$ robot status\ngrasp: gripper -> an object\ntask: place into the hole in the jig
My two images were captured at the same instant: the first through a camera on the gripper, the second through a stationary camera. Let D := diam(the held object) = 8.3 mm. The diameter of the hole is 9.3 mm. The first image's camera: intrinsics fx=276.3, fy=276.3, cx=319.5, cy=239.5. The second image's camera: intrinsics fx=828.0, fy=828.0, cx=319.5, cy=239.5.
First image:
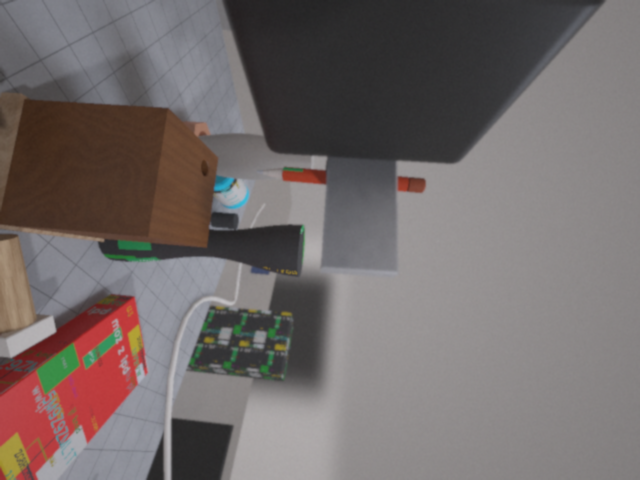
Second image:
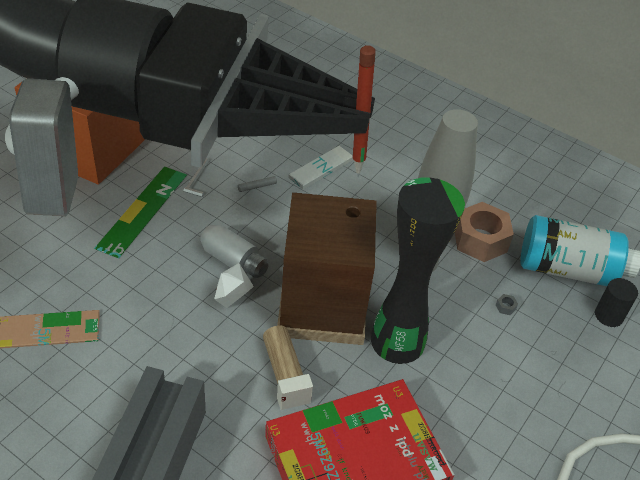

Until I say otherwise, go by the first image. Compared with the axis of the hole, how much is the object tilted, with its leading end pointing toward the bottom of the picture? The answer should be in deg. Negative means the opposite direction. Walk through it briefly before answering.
Leading end at (256, 171)
50 mm back along its center line: (341, 178)
If it were straight, that would be at (341, 177)
The difference has a component of 1.3 px toward the bottom of the picture
At about 1.79 px/mm, that's 1.3 / 1.79 = 0.7 mm
Its tail end leans asin(0.7 / 50) = 1° that way, so its leading end points toward the top of the picture
So: -1

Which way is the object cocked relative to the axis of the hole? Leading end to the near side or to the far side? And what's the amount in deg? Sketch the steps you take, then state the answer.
If it were straight, the object would be seen about 74° from end-on
It's seen about 70° from end-on
Its tail end leans 74 - 70 = 4° to the near side, so its leading end points to the far side
So: Far side, 4°

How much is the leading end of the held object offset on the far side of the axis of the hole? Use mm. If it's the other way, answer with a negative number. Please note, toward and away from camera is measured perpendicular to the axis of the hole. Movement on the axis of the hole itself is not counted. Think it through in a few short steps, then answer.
The first image: leading end at (256, 171), hole at (205, 168)
The second image: leading end at (357, 177), hole at (352, 211)
Let g be the gap along the axis, d the offset away from the first image's camera, and s the offset downward in the first image
s ≈ 0.0 mm
In the first image it looks 27.7 mm out along the axis: 0.9 g + 0.43 d = 27.7
In the second image it looks -0.1 mm across the axis (right is positive): 0.92 d + 0.39 s = -0.1
Solving: g = 30.8 mm, d = -0.1 mm
So: -0.1
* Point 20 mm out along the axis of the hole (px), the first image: (238, 170)
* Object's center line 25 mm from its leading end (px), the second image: (360, 147)
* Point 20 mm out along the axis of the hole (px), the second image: (356, 189)
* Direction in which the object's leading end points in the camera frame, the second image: [-0.02, 0.66, 0.75]
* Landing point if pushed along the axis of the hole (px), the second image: (352, 211)
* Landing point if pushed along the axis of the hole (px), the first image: (205, 167)
